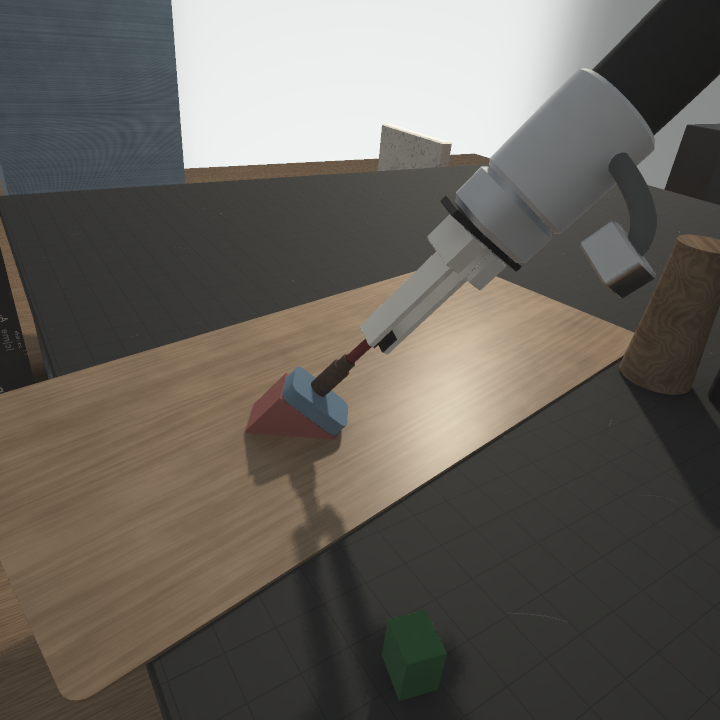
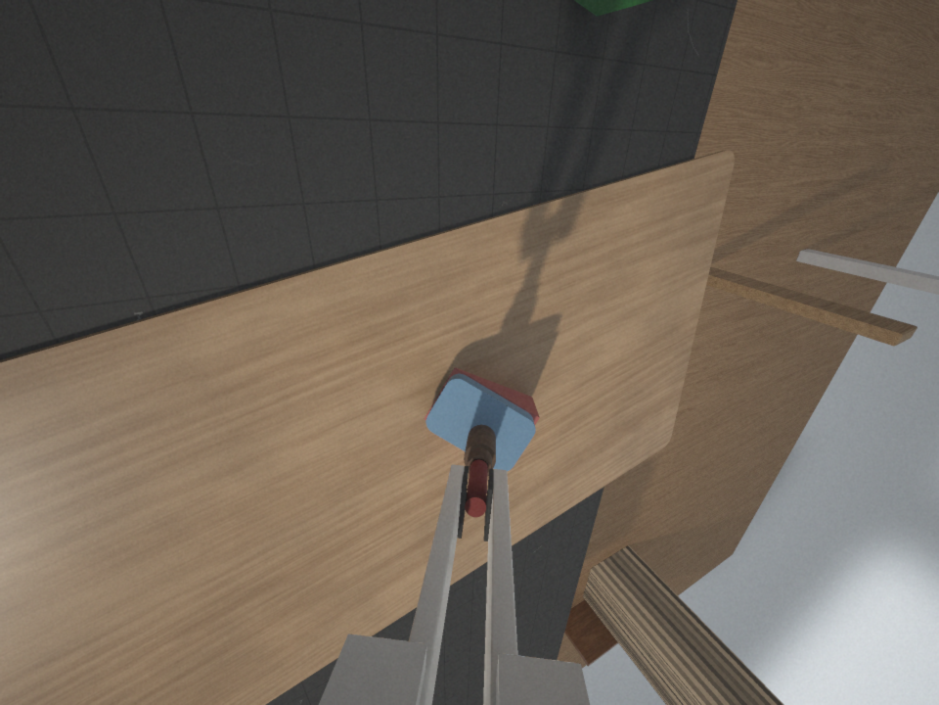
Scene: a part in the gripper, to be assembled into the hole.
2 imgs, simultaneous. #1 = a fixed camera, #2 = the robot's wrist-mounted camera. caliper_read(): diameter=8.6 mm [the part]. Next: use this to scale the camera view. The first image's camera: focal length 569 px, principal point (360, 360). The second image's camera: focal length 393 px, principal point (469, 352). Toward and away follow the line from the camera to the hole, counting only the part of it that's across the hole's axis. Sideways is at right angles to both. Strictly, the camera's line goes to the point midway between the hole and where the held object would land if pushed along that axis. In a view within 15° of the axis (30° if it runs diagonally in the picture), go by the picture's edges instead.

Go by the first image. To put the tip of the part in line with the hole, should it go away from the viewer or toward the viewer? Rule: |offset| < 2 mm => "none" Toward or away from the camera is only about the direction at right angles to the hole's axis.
none
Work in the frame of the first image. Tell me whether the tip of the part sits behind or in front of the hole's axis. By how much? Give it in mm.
0.0 mm
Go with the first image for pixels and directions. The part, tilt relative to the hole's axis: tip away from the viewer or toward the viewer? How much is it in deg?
0 deg
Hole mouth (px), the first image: (349, 359)
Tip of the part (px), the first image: (350, 359)
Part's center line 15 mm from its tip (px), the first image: (362, 348)
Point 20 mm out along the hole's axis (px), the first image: (366, 344)
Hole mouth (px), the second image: (479, 467)
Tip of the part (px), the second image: (479, 468)
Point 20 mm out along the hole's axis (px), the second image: (477, 488)
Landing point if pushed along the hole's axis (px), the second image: (479, 468)
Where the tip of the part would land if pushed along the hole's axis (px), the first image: (349, 359)
